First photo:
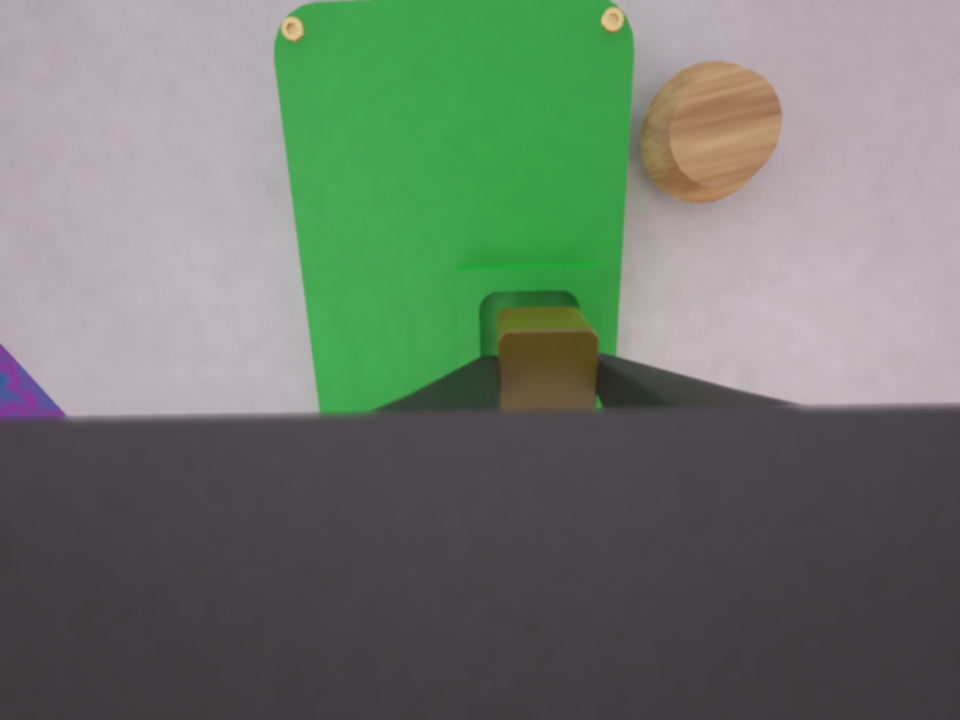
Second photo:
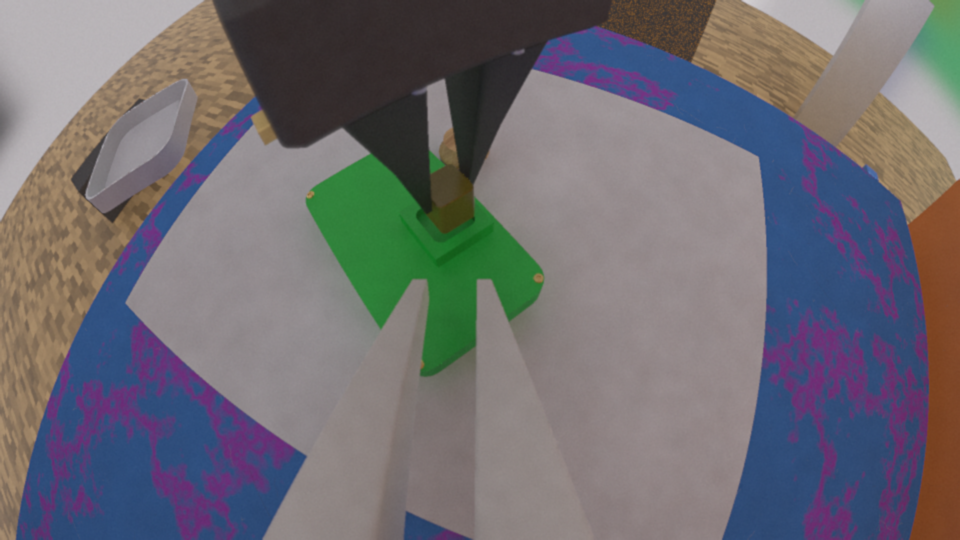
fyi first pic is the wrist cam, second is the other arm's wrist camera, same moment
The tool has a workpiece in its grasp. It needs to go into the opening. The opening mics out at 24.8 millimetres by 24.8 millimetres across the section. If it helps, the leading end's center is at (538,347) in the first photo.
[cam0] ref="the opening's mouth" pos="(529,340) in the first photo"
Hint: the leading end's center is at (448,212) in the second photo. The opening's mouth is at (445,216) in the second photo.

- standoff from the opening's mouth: 3.3 mm
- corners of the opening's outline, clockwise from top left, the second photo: (412,213), (451,190), (478,220), (438,246)

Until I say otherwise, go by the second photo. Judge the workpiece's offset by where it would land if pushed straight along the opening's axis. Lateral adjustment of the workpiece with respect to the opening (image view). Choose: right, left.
Left

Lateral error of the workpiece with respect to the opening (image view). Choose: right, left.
Right
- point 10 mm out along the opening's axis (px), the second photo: (443,205)
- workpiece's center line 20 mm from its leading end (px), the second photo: (446,187)

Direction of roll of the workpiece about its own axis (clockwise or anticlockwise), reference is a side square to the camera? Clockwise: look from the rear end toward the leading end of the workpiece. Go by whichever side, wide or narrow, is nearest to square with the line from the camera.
anticlockwise
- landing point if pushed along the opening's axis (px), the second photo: (449,216)
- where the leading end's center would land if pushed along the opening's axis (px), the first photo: (537,343)
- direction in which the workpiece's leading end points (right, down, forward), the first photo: [0.01, -0.30, 0.95]
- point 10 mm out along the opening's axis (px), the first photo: (532,351)
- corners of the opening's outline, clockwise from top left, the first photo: (478,291), (580,289), (577,385), (480,387)
